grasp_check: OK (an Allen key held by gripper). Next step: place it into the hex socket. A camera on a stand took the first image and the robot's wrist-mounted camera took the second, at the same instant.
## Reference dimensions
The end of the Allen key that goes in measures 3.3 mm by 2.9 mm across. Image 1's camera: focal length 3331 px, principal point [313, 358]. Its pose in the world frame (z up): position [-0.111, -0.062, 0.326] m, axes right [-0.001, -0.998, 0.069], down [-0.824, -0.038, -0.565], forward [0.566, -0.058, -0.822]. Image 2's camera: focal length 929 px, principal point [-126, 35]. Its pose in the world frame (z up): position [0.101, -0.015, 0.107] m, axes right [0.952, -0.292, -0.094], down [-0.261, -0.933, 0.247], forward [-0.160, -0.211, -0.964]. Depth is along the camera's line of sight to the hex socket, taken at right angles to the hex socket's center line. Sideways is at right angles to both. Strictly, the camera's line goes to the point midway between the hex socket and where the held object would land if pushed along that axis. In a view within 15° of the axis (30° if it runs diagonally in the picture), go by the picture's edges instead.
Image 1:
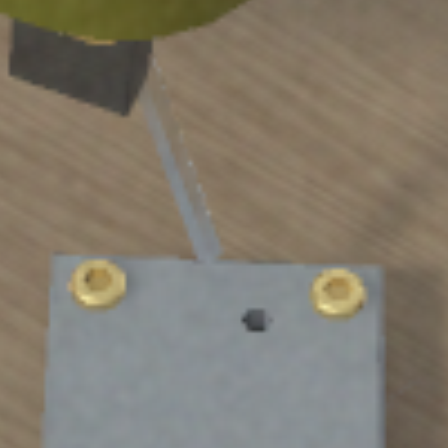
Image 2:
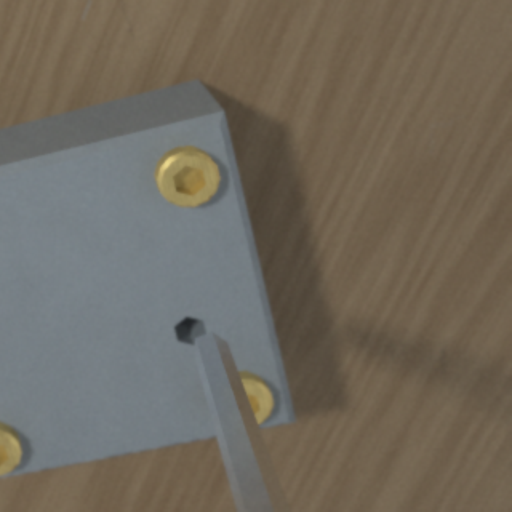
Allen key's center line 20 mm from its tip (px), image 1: [173, 153]
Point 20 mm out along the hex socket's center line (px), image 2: [242, 453]
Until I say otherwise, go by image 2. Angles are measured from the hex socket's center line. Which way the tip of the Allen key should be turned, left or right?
It should be turned to the left.
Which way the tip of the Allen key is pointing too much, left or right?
It points too much to the right.
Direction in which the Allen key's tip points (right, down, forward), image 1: [0.16, 0.49, 0.85]
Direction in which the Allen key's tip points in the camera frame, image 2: [0.23, -0.04, 0.97]
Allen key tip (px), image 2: [210, 347]
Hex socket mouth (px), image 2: [190, 330]
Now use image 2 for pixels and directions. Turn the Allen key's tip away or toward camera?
toward
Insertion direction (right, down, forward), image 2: [0.09, -0.25, 0.96]
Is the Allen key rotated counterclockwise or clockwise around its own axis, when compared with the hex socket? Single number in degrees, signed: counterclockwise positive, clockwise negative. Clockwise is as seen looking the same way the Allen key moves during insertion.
-18
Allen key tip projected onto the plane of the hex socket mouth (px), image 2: [181, 282]
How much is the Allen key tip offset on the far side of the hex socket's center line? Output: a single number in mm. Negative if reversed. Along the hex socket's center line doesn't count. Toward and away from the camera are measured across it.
-6.0
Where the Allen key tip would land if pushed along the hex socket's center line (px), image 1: [204, 315]
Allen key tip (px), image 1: [209, 251]
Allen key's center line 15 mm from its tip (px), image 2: [232, 416]
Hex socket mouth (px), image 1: [257, 320]
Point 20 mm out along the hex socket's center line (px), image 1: [267, 215]
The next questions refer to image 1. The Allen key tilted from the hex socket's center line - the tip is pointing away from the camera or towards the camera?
Away
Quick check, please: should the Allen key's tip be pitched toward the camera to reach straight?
Yes
